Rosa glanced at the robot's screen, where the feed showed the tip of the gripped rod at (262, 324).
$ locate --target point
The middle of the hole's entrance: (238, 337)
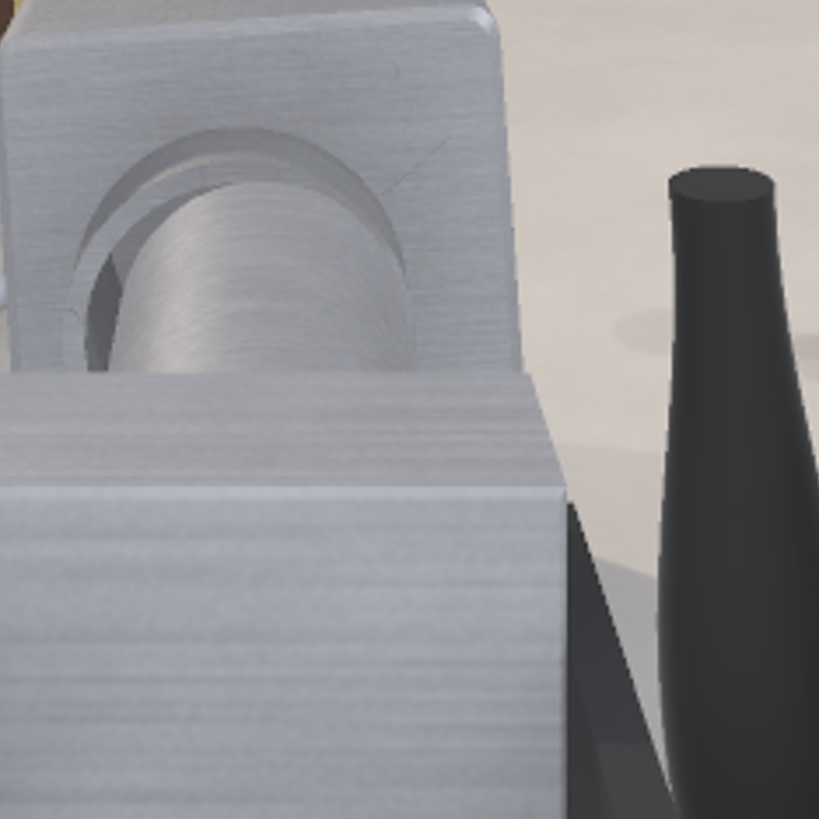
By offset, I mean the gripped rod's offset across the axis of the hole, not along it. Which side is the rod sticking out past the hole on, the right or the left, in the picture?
right
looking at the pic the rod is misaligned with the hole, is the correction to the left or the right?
to the left
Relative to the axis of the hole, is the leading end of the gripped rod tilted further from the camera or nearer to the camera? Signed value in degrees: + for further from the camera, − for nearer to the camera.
0
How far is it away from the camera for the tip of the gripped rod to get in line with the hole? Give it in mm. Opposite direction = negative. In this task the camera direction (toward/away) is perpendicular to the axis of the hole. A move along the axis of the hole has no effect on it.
6
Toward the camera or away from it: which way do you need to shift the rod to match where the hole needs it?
Away
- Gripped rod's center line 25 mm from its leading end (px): (262, 432)
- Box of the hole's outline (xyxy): [85, 183, 392, 491]
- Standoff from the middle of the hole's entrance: 12 mm
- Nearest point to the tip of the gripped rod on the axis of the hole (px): (237, 382)
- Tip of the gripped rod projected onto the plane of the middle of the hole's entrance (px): (262, 283)
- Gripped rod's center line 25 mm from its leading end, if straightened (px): (262, 432)
